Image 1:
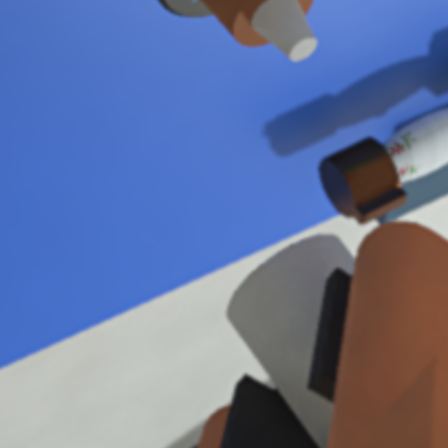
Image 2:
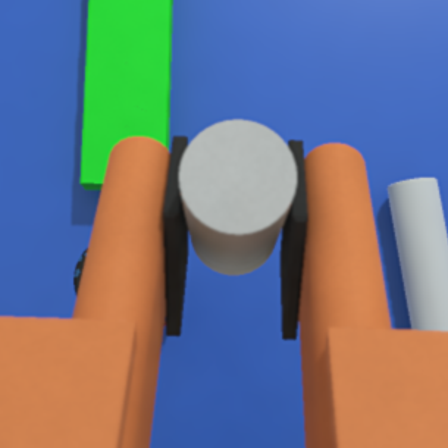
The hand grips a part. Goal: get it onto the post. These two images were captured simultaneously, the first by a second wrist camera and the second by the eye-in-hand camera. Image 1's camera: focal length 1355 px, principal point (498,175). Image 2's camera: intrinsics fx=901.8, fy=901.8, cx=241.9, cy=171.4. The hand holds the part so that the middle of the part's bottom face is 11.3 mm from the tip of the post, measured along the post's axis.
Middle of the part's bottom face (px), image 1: (283,277)
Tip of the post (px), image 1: (303,49)
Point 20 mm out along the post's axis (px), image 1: (420,197)
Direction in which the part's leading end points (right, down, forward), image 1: [-0.61, -0.73, 0.32]
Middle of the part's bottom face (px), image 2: (233,232)
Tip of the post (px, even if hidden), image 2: (108,271)
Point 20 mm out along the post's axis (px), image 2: (91,259)
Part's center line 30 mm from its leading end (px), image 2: (236,193)
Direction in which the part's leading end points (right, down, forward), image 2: [-0.02, 0.24, 0.97]
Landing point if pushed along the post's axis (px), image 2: (233,241)
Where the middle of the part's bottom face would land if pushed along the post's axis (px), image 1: (226,198)

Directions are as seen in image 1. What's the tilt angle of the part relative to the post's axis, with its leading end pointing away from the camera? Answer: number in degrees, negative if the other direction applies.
-2

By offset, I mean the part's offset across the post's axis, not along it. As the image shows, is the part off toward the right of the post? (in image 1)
No

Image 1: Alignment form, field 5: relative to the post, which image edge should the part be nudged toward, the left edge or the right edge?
Right edge

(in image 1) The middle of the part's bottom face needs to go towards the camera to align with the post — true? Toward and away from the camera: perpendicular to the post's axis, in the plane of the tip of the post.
Yes
